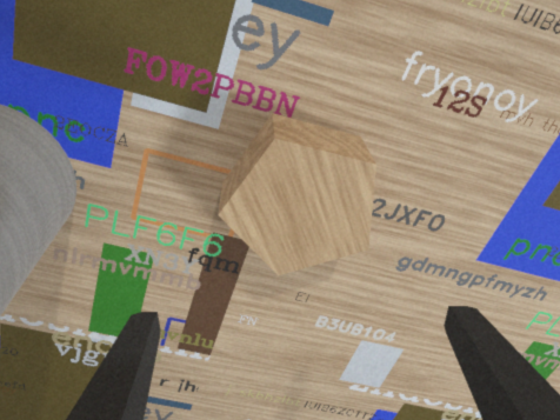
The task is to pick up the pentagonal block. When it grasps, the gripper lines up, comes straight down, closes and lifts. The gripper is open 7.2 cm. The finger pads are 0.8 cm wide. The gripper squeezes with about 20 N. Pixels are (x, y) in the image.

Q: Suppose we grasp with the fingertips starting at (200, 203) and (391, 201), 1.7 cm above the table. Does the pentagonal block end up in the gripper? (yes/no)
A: yes
